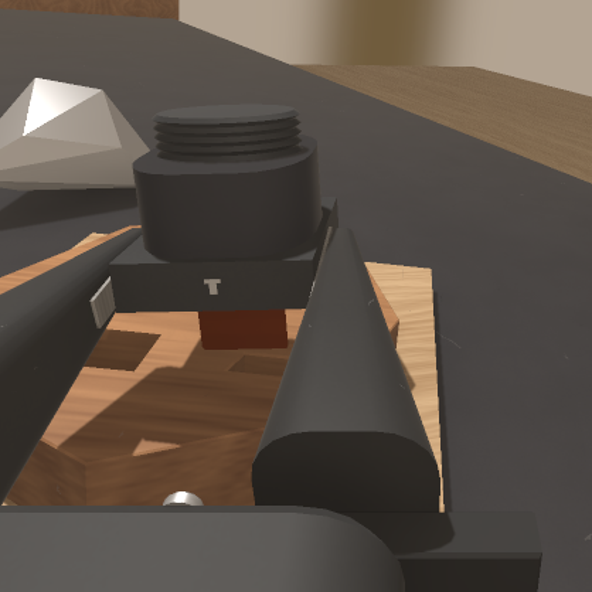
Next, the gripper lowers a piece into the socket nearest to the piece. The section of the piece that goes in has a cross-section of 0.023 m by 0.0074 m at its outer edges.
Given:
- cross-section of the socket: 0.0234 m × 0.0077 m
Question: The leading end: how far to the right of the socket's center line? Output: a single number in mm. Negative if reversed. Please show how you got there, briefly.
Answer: Leading end at [249, 341], socket at [272, 364]
Gap along the axis ≈ 10.1 mm
Pushed straight in, it lands at [247, 373]
Its miss has a component of 24.5 px left
Scale that way ≈ 3.69 px/mm
Offset = 24.5 / 3.69 = 6.6 mm
Final answer: -6.6
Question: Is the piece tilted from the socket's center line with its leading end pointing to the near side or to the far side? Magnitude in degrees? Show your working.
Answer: If it were straight, the piece would be seen about 55° from end-on
It's seen about 57° from end-on
Its top leans 57 - 55 = 2° to the far side, so its leading end points to the near side
Final answer: near side, 2°
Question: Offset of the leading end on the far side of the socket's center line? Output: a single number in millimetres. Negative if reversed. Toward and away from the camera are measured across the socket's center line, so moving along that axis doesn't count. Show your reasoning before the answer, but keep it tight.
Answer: Leading end at [249, 341], socket at [272, 364]
Gap along the axis ≈ 10.1 mm
Pushed straight in, it lands at [247, 373]
Its miss has a component of 7.5 px to the near side
Scale that way ≈ 2.37 px/mm
Offset = 7.5 / 2.37 = 3.2 mm
Final answer: -3.2
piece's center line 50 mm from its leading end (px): [231, 166]
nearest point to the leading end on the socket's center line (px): [274, 333]
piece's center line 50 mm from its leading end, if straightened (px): [258, 167]
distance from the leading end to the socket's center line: 7.3 mm
